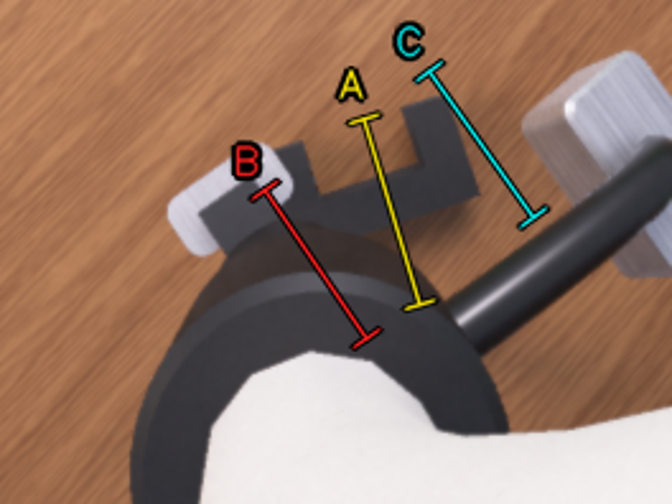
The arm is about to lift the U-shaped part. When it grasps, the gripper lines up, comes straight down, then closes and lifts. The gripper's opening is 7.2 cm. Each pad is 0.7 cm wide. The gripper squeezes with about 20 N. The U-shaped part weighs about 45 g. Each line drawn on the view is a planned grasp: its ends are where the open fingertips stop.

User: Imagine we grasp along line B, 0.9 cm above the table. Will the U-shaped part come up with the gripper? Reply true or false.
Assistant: false
